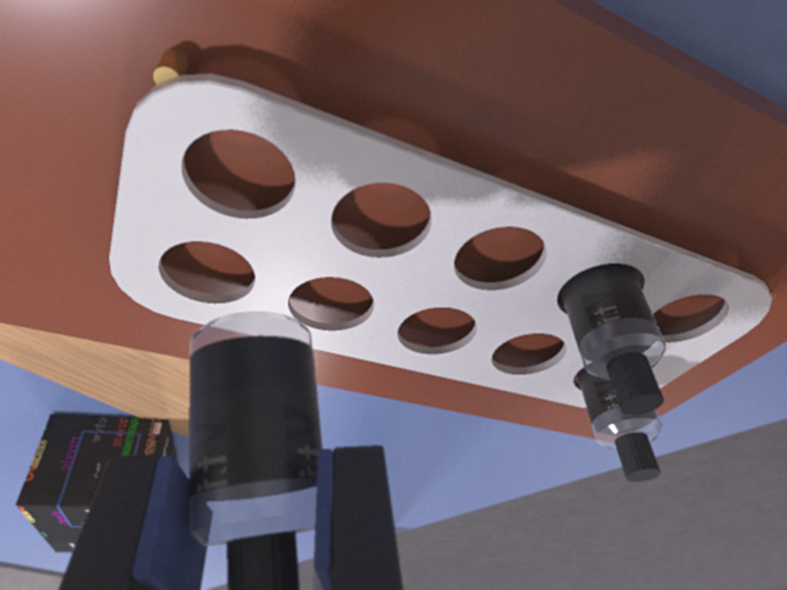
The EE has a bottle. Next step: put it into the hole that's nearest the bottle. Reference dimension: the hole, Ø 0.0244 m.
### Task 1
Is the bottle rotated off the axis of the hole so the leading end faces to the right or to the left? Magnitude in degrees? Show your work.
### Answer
Leading end at x=251, y=330
30 mm back along its center line: x=260, y=510
If it were straight, that would be at x=227, y=500
The difference has a component of 37.3 px to the right
At about 6.9 px/mm, that's 37.3 / 6.9 = 5.4 mm
Its tail end leans asin(5.4 / 30) = 10° that way, so its leading end points to the left
So: left, 10°
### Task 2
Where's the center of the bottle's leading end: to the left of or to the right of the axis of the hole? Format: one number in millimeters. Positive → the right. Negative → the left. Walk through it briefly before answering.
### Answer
Leading end at x=251, y=330, hole at x=239, y=177
Gap along the axis ≈ 40.2 mm
Pushed straight in, it lands at x=272, y=184
Its miss has a component of 34.0 px to the right
Scale that way ≈ 4.7 px/mm
Offset = 34.0 / 4.7 = 7.2 mm
So: 7.2
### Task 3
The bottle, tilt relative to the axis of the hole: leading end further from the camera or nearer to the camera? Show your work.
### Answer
If it were straight, the bottle would be seen about 54° from end-on
It's seen about 68° from end-on
Its tail end leans 68 - 54 = 14° further from the camera, so its leading end points nearer to the camera
So: nearer
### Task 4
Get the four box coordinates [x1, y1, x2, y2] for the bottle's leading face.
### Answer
[202, 311, 299, 346]
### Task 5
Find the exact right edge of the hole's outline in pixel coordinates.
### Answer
x=294, y=189
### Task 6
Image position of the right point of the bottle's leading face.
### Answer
x=298, y=329
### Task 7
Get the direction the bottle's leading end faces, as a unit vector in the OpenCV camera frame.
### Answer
[-0.15, -0.90, 0.40]
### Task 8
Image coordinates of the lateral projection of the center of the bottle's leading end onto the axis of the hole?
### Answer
x=209, y=324
